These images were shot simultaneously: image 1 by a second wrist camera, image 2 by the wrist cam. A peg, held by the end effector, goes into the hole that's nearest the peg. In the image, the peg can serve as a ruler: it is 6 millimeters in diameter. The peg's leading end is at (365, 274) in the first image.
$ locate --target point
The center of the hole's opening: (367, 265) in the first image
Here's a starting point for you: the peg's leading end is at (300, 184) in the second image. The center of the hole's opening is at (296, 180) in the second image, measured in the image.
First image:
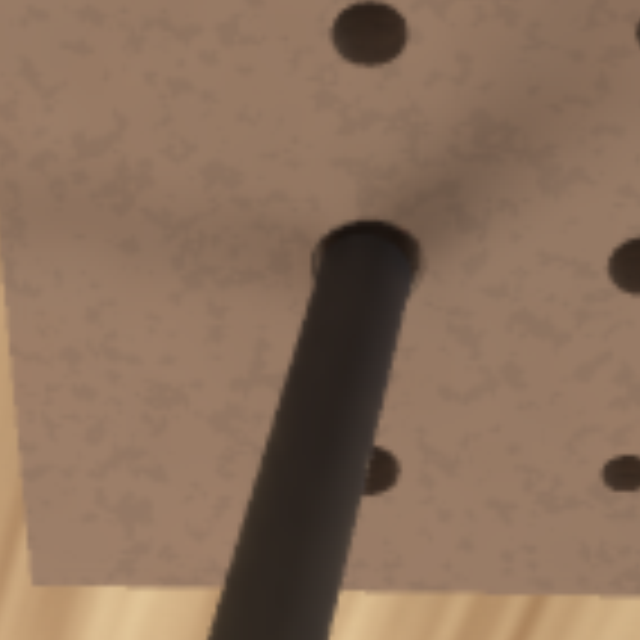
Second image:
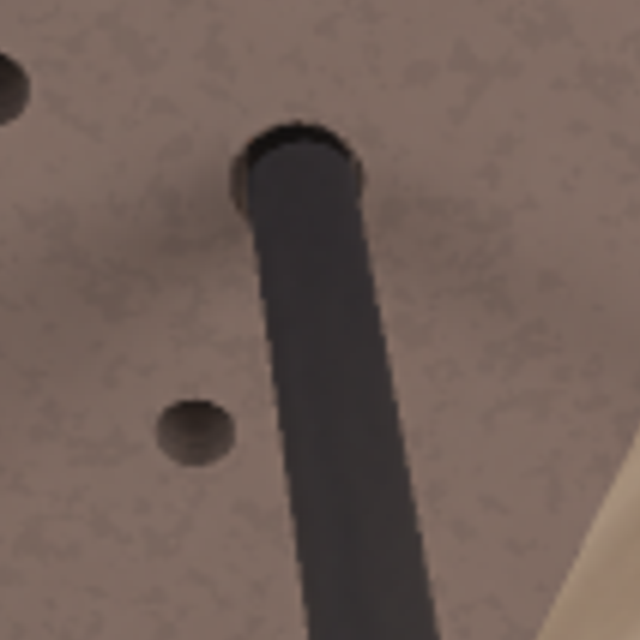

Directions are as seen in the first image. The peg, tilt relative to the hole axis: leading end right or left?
Right

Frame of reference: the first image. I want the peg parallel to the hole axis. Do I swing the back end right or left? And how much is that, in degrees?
Right, 7.7°
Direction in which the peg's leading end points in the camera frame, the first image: [0.24, -0.44, 0.87]
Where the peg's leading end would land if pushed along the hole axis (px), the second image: (300, 178)
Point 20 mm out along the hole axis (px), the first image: (372, 468)

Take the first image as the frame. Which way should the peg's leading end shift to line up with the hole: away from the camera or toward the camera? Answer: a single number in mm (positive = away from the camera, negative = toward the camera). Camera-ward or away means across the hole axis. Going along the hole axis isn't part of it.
-0.2

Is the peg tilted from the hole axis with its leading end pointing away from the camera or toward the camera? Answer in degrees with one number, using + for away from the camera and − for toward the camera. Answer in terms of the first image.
+8.3
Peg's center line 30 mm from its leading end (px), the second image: (364, 581)
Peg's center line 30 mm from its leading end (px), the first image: (296, 535)
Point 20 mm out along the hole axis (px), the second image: (302, 373)
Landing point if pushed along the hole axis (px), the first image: (364, 268)

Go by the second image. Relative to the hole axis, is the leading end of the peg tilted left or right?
Left
